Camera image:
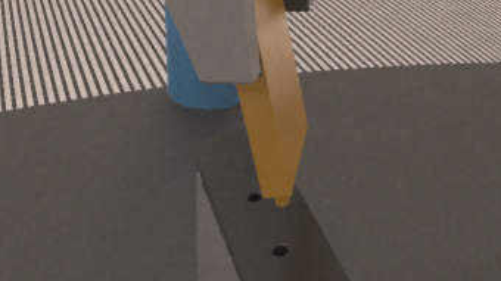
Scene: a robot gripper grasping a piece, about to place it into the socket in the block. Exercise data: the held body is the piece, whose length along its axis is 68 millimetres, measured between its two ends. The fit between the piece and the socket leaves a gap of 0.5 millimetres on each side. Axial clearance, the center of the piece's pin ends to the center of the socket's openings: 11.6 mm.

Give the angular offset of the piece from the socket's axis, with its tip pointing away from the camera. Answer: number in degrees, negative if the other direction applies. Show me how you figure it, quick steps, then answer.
Tip at (290, 175)
50 mm back along its center line: (261, 39)
If it were straight, that would be at (266, 40)
The difference has a component of 2.7 px away from the camera
At about 1.38 px/mm, that's 2.7 / 1.38 = 2.0 mm
Its tail end leans asin(2.0 / 50) = 2° that way, so its tip points toward the camera
Answer: -2

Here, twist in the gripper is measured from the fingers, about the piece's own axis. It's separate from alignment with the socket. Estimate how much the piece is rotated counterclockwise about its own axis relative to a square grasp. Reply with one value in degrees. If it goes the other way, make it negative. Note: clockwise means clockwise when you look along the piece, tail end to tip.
11

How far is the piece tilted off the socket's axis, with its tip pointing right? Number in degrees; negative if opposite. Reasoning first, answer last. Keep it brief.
Tip at (290, 175)
50 mm back along its center line: (261, 39)
If it were straight, that would be at (266, 40)
The difference has a component of 4.3 px left
At about 3.4 px/mm, that's 4.3 / 3.4 = 1.3 mm
Its tail end leans asin(1.3 / 50) = 1° that way, so its tip points right
Answer: 1

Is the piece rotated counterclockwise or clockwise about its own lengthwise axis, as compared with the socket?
Clockwise

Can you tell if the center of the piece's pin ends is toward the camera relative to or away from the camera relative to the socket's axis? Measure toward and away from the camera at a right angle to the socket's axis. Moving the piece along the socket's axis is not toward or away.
Away

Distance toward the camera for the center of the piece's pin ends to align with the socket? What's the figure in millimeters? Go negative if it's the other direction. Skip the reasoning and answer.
8.0
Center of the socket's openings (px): (267, 222)
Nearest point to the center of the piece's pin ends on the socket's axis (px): (261, 195)
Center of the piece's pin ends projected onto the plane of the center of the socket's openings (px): (294, 203)
